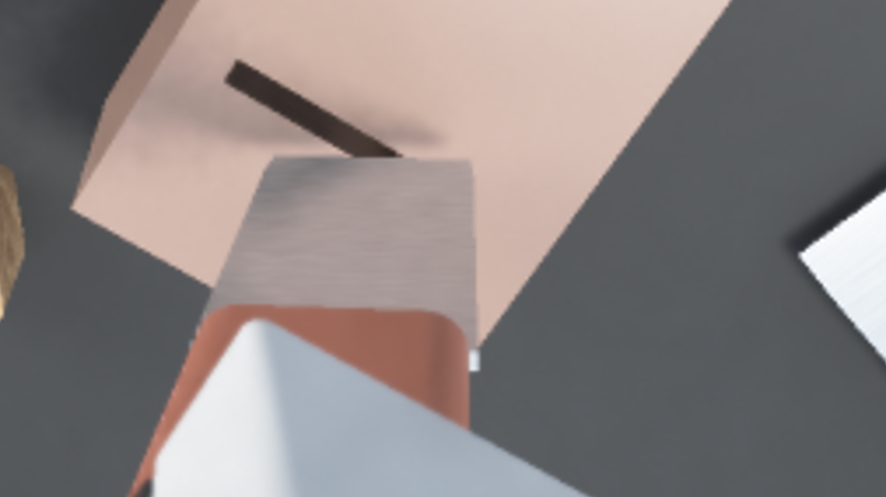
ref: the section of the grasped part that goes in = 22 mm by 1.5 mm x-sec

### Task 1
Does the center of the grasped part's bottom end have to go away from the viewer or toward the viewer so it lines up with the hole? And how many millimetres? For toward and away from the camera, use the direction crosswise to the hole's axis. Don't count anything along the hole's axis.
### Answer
toward, 2.8 mm

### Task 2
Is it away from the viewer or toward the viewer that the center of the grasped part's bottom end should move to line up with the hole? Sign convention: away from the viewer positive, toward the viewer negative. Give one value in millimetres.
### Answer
-2.8

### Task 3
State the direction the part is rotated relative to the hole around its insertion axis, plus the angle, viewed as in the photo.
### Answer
counterclockwise, 31.7°

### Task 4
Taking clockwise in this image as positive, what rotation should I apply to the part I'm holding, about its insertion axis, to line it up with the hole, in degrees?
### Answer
+31.7°

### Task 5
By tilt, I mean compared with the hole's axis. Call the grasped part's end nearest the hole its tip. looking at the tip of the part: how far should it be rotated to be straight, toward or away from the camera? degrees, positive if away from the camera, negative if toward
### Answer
-5.9°

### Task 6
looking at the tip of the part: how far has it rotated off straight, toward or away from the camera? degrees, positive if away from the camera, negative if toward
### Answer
+5.9°

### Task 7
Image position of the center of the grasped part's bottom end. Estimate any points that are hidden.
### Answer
(371, 160)

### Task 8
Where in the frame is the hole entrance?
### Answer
(320, 122)

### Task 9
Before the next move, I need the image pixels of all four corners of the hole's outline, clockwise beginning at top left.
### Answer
(237, 58), (416, 162), (400, 185), (223, 81)

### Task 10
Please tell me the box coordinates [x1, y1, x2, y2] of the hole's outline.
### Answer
[223, 58, 416, 185]

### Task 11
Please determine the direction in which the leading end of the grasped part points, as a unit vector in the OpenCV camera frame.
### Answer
[0.12, -0.27, 0.96]

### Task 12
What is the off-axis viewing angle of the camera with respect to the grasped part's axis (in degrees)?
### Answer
14.5 degrees

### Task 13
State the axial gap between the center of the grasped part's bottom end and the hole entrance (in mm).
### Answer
6.3 mm

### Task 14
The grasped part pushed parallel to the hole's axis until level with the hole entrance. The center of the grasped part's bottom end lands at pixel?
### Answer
(369, 141)

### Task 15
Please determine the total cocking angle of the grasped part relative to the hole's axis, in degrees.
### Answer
7.6 degrees
